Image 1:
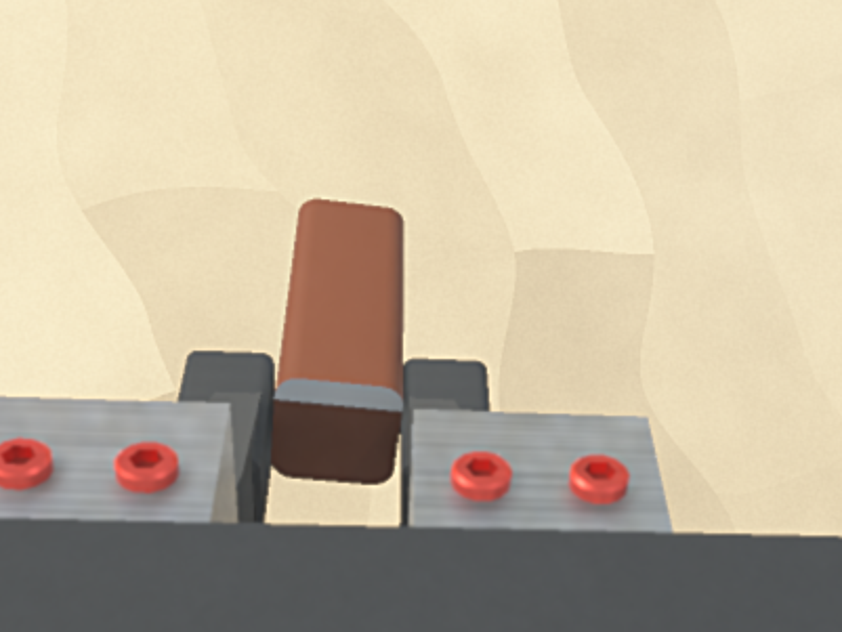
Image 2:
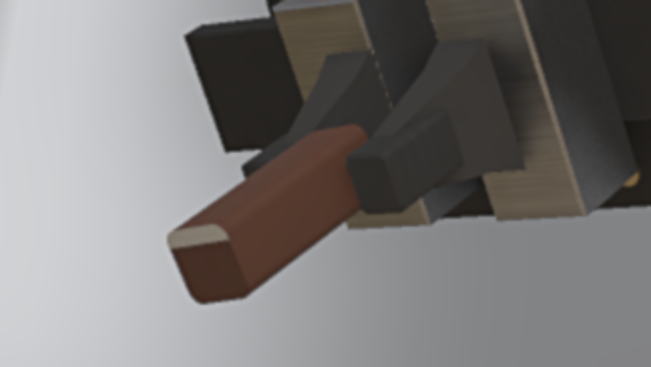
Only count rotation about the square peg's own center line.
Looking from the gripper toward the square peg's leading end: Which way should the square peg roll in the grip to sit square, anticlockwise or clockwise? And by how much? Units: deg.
Anticlockwise, 5°
